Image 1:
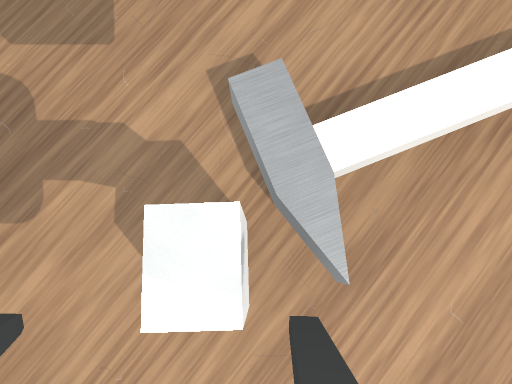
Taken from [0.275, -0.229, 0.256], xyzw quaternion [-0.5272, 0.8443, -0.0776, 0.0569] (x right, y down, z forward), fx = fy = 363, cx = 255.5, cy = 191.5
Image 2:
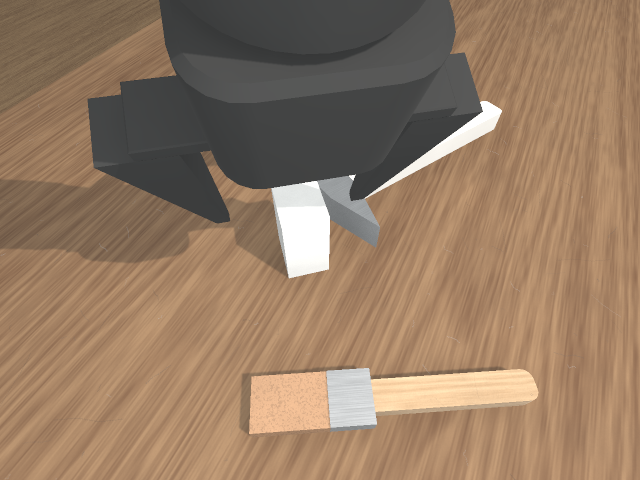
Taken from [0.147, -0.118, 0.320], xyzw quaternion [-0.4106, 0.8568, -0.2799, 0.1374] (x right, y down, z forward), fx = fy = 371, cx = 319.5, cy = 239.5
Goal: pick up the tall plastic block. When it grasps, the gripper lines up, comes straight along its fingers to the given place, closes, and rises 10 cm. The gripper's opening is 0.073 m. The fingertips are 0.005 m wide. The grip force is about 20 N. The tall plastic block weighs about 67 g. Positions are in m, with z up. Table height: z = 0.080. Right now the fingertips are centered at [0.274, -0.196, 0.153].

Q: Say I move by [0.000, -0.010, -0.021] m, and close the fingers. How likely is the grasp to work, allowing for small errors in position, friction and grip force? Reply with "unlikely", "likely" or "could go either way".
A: likely

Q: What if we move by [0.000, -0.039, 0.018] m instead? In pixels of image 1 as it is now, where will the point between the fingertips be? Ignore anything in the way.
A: [287, 257]

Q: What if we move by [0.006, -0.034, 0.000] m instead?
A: [256, 248]

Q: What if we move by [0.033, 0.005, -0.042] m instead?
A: [142, 232]

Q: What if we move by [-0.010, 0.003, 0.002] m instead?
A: [157, 362]

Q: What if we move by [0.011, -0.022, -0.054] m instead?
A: [229, 254]

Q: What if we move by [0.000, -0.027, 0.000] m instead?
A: [245, 276]
